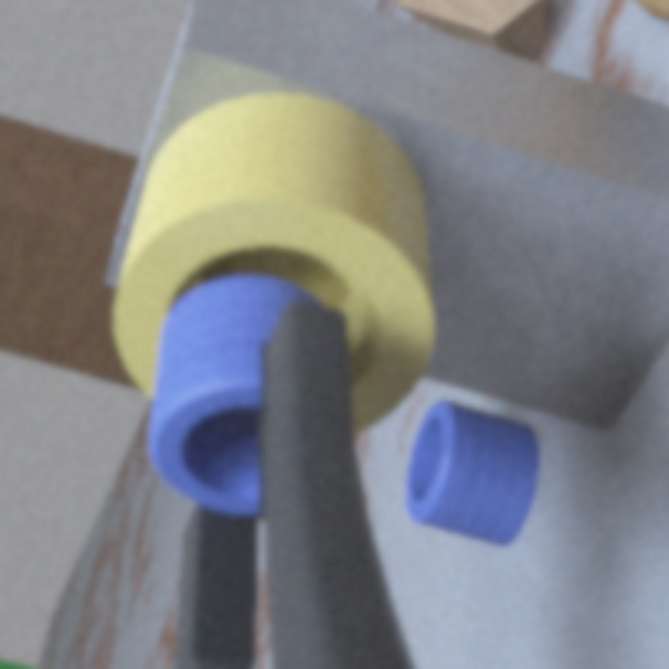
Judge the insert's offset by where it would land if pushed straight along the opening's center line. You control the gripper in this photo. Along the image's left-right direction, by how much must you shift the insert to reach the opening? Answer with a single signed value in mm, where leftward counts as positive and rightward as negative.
-2 mm
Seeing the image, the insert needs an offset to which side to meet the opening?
The right
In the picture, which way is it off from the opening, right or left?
left
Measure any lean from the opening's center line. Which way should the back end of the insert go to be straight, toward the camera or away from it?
Toward the camera, by 4°.
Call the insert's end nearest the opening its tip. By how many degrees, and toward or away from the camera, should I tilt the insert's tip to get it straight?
4 degrees, away from the camera.
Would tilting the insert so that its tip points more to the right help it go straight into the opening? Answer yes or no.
yes
